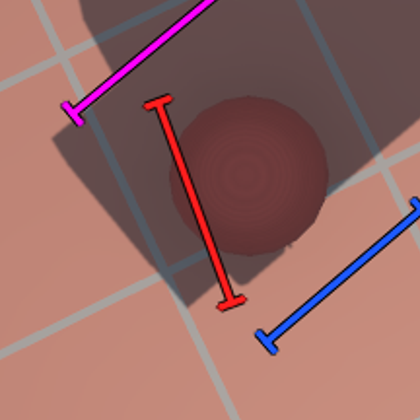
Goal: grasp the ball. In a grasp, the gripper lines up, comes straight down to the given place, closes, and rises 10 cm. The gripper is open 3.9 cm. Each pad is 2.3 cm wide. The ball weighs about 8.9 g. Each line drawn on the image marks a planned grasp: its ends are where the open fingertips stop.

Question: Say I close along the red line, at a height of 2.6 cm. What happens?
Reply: It slips out of the fingers as they lift.
